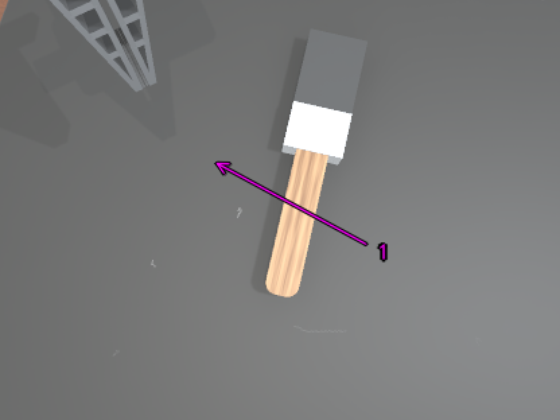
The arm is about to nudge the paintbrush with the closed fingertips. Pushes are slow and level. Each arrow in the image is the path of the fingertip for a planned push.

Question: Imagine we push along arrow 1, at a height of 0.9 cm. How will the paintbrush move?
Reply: It slides, and turns clockwise by about 50° (seen from above).
